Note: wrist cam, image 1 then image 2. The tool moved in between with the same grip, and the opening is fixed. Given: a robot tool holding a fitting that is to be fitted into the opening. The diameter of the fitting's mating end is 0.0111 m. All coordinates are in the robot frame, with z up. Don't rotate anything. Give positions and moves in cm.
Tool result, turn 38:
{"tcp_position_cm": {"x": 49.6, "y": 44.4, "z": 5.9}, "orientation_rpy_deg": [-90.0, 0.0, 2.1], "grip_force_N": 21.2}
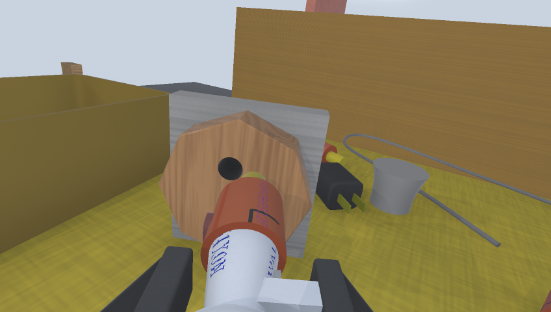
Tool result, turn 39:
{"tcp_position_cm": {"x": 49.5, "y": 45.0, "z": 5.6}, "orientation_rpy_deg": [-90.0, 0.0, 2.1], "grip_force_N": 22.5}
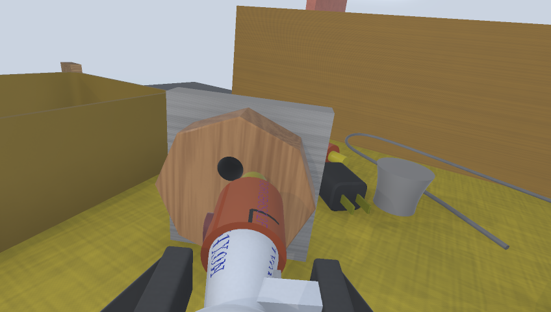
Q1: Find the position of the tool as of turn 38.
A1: {"x": 49.6, "y": 44.4, "z": 5.9}
